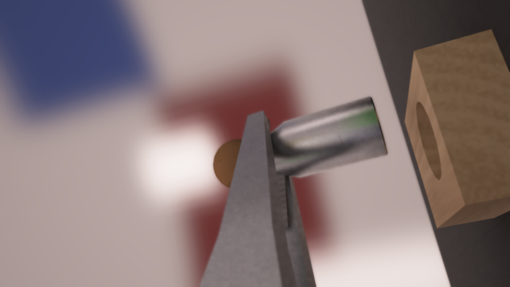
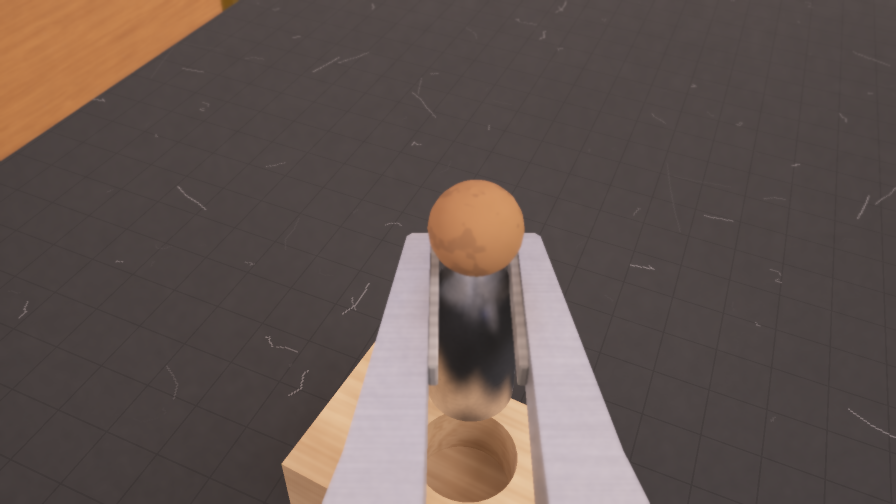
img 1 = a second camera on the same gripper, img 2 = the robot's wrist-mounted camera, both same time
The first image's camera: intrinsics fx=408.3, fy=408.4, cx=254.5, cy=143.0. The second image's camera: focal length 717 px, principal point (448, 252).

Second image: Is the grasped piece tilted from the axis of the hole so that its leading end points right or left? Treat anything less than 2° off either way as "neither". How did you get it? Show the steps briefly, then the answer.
Leading end at (470, 386)
50 mm back along its center line: (476, 214)
If it were straight, that would be at (489, 214)
The difference has a component of 12.7 px left
At about 5.83 px/mm, that's 12.7 / 5.83 = 2.2 mm
Its rear end leans asin(2.2 / 50) = 3° that way, so its leading end points right
So: Right
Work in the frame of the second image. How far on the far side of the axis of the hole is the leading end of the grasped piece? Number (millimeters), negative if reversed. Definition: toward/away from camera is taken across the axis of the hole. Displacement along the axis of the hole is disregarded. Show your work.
The second image: leading end at (470, 386), hole at (466, 454)
The first image: leading end at (379, 125), hole at (428, 140)
Let g be the gap along the axis, d the offset away from the second image's camera, and s the offset to the right in the second image
s ≈ -0.9 mm
In the second image it looks 14.4 mm out along the axis: 0.51 g + 0.86 d = 14.4
In the first image it looks 12.0 mm out along the axis: 0.99 g + 0.09 d - 0.13 s = 12.0
Solving: g = 11.1 mm, d = 10.2 mm
So: 10.2
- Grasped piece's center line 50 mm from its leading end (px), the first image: (229, 166)
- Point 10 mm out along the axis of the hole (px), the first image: (391, 148)
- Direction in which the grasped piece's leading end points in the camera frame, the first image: [0.93, -0.27, -0.26]
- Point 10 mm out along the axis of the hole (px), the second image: (469, 429)
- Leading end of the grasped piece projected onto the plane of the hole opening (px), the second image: (467, 414)
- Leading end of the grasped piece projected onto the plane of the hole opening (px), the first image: (417, 116)
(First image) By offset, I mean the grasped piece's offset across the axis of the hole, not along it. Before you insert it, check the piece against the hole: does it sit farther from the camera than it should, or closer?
Farther
